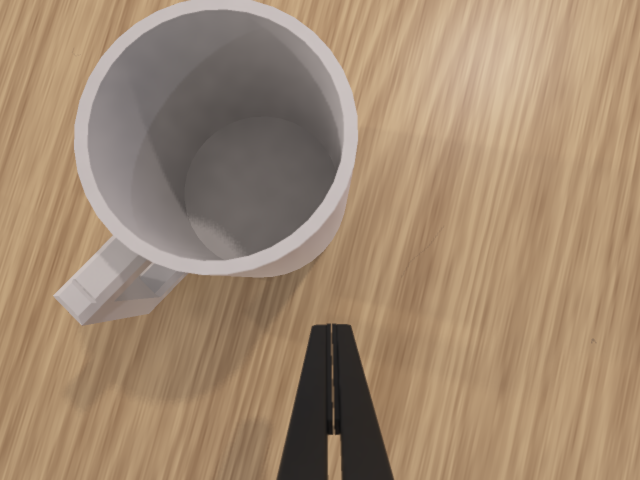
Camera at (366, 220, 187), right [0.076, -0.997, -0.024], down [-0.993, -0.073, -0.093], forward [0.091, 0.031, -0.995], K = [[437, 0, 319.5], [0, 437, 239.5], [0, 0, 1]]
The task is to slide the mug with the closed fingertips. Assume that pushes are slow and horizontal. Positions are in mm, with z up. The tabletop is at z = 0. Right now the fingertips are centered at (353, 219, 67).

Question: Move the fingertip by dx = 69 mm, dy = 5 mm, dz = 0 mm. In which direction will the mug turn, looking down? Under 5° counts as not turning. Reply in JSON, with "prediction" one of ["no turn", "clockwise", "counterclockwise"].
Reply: {"prediction": "counterclockwise"}

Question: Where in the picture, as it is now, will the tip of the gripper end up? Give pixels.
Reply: (330, 83)

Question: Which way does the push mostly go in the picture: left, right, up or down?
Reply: up

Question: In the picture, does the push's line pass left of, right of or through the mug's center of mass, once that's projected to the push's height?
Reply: Right of it

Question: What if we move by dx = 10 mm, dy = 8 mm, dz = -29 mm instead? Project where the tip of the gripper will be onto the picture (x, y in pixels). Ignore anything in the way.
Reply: (310, 288)

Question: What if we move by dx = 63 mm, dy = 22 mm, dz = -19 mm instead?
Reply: (279, 123)

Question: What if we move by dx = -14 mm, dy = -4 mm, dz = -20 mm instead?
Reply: (341, 368)

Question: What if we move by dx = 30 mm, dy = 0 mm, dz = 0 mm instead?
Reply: (339, 222)
